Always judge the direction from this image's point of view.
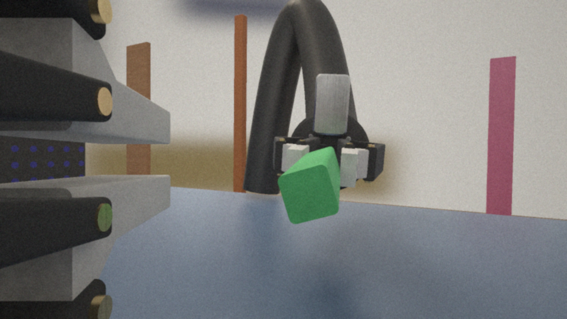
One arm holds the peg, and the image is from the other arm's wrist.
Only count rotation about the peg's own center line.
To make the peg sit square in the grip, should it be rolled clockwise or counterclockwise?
Clockwise
